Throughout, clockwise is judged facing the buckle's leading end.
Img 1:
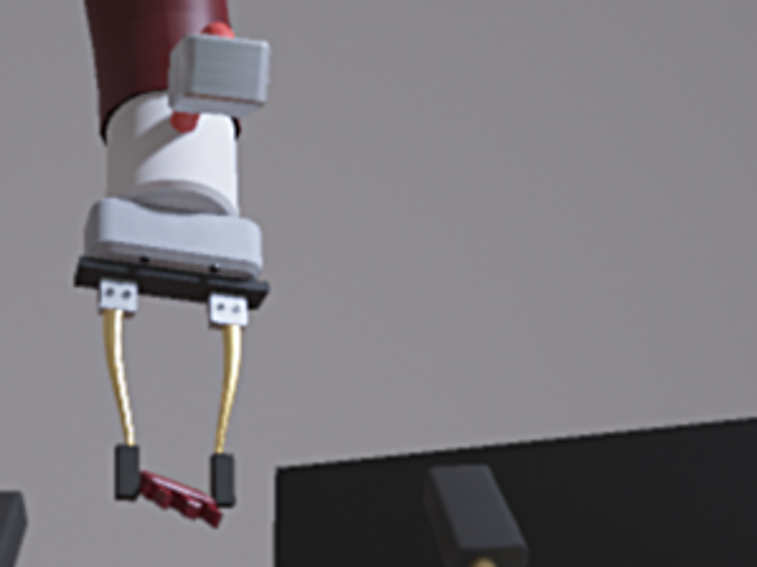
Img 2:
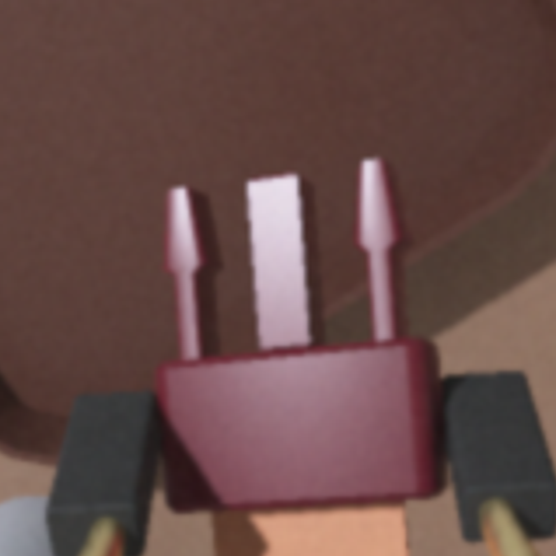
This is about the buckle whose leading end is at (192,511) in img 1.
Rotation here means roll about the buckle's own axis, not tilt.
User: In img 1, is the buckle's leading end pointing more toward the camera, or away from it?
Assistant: Toward
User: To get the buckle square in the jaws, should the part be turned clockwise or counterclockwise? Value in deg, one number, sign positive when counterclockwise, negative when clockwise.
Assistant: 16
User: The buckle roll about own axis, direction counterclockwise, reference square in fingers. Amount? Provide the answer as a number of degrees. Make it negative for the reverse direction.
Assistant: -16
